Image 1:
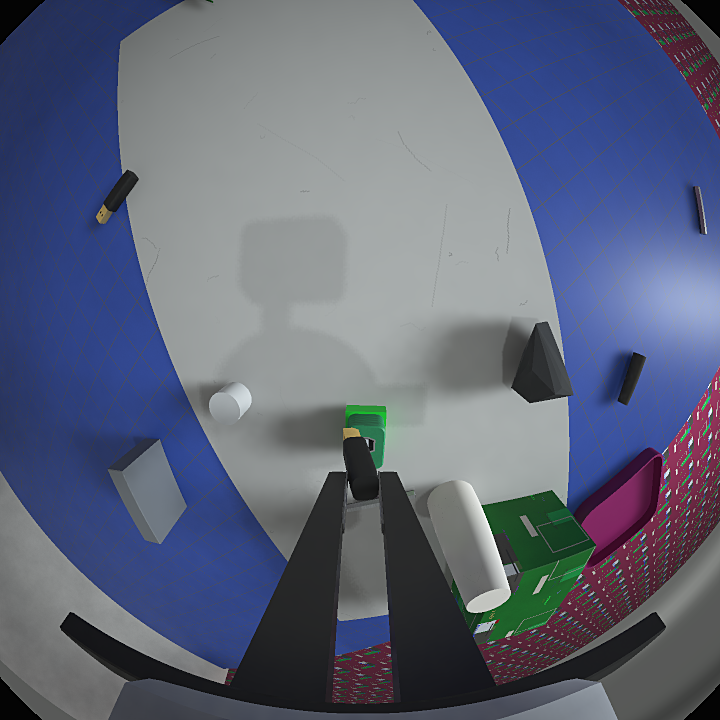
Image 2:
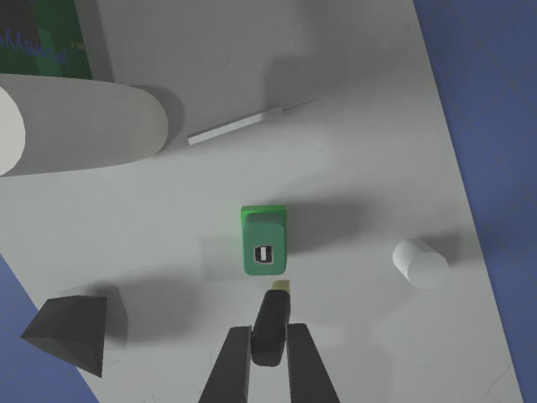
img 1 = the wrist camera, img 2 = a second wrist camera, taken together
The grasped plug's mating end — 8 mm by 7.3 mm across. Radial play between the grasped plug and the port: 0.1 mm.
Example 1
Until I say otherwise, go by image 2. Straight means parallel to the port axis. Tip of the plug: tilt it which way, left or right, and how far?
10° to the left
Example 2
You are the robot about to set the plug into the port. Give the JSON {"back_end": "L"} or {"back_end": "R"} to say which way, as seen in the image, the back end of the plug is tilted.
{"back_end": "L"}
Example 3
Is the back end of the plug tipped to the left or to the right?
left
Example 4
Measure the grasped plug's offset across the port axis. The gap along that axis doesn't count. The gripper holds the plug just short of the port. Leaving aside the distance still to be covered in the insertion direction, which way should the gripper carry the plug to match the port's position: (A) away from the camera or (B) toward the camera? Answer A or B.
B
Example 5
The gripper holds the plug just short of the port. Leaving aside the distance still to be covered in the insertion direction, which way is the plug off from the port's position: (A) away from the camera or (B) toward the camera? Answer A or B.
A
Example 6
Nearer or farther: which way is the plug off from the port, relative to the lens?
Farther
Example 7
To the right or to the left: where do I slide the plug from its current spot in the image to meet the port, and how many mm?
To the left, 7.9 mm
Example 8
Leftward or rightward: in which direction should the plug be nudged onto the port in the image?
Leftward
